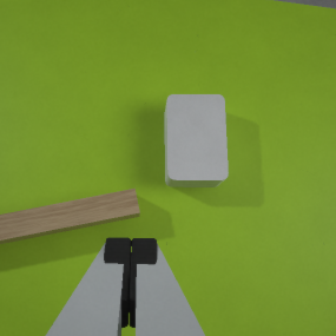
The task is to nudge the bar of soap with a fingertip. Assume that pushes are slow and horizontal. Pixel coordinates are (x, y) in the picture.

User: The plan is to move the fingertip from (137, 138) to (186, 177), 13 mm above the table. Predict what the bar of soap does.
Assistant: It slides, and turns counterclockwise by about 30° (seen from above).

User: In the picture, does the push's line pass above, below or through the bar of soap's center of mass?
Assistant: Below it

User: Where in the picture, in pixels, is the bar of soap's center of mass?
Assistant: (194, 141)
